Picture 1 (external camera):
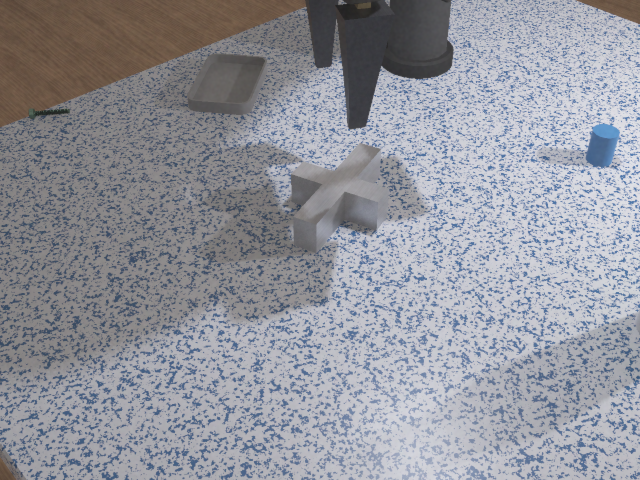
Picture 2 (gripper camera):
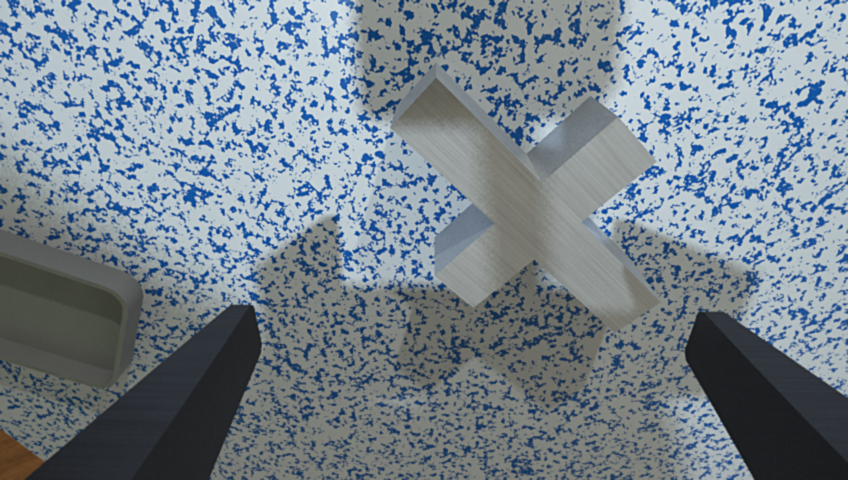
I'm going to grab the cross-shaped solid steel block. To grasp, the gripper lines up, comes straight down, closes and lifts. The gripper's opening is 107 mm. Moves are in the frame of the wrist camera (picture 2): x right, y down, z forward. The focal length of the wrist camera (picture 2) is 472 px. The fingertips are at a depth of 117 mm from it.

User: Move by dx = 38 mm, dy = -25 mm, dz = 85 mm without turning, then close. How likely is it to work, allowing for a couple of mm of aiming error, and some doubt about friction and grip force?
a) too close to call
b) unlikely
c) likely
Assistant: c

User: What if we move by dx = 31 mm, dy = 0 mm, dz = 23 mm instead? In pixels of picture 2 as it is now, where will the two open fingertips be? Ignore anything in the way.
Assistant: [389, 311] and [751, 316]
